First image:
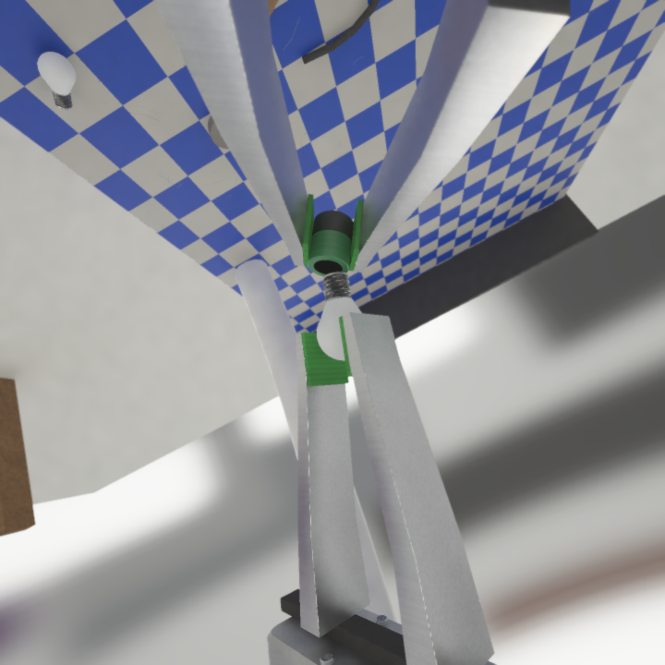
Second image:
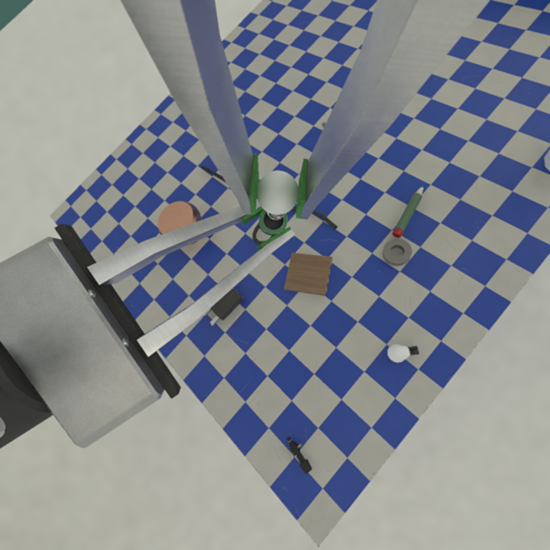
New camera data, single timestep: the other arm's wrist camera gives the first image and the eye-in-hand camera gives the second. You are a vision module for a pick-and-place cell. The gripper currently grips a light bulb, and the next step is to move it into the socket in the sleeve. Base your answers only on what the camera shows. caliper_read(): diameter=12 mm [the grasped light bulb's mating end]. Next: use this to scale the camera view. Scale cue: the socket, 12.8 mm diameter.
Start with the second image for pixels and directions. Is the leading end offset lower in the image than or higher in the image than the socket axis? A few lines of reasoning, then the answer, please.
Leading end at (276, 211), socket at (273, 219)
Gap along the axis ≈ 1.7 mm
Pushed straight in, it lands at (275, 211)
Its miss has a component of 8.1 px toward the top of the picture
Scale that way ≈ 1.58 px/mm
Offset = 8.1 / 1.58 = 5.1 mm
Answer: higher

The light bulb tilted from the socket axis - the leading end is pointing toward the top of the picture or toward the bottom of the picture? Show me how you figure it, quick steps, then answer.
Leading end at (276, 211)
30 mm back along its center line: (277, 189)
If it were straight, that would be at (280, 205)
The difference has a component of 15.7 px toward the top of the picture
At about 1.9 px/mm, that's 15.7 / 1.9 = 8.3 mm
Its tail end leans asin(8.3 / 30) = 16° that way, so its leading end points toward the bottom of the picture
Answer: down

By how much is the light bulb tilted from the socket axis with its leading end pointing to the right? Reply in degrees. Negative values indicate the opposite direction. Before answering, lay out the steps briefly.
Leading end at (276, 211)
30 mm back along its center line: (277, 189)
If it were straight, that would be at (280, 205)
The difference has a component of 2.1 px to the left
At about 1.86 px/mm, that's 2.1 / 1.86 = 1.1 mm
Its tail end leans asin(1.1 / 30) = 2° that way, so its leading end points to the right
Answer: 2
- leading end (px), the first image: (335, 276)
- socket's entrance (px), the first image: (328, 267)
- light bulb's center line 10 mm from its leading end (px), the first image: (338, 297)
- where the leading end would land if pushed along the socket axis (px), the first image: (335, 273)
